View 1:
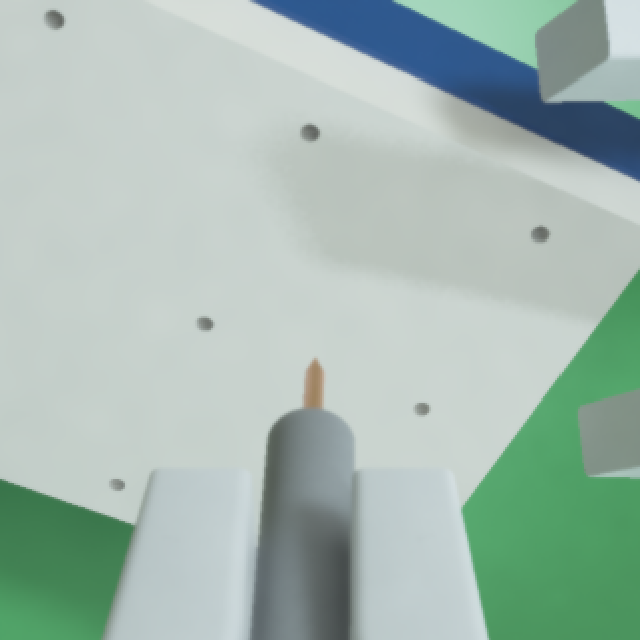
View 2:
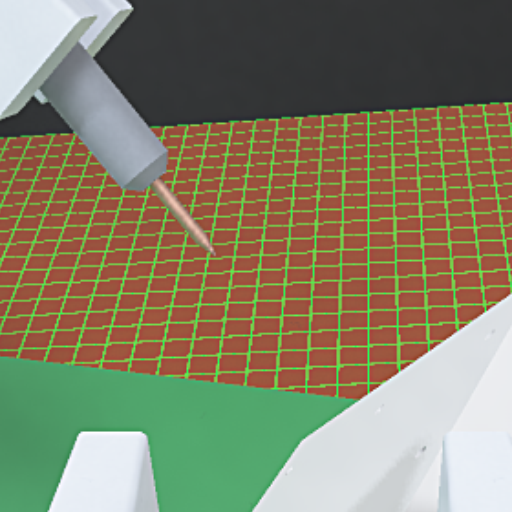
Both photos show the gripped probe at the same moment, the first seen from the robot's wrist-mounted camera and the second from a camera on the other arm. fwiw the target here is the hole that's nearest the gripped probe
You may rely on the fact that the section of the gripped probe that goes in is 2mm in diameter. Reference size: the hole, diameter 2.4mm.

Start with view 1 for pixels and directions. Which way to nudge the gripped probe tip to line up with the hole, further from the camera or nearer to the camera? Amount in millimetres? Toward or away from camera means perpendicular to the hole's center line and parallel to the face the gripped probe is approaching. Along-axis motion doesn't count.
Further, 0.2 mm
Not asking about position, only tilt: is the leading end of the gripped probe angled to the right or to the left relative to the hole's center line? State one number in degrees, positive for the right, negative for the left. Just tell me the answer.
1
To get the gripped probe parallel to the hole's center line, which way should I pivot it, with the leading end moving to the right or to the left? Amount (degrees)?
Left, 1 deg
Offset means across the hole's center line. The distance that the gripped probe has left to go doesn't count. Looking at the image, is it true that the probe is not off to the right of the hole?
No
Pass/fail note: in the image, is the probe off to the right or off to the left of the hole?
Off to the right
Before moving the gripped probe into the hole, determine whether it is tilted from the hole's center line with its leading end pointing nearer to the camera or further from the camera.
Further
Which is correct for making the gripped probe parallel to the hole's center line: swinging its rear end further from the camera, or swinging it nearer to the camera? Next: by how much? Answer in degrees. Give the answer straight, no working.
Further, 7 deg
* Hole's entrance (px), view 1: (309, 132)
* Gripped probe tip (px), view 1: (315, 358)
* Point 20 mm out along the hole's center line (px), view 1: (305, 229)
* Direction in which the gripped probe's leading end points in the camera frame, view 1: [-0.01, -0.62, 0.79]
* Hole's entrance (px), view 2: (420, 452)
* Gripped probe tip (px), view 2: (215, 255)
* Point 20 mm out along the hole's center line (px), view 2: (328, 361)
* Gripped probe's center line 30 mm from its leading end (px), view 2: (72, 82)
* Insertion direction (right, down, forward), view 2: [0.70, 0.67, 0.24]
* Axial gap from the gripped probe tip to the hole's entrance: 42.8 mm
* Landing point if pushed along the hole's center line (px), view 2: (420, 456)
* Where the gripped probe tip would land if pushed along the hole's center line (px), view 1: (323, 132)
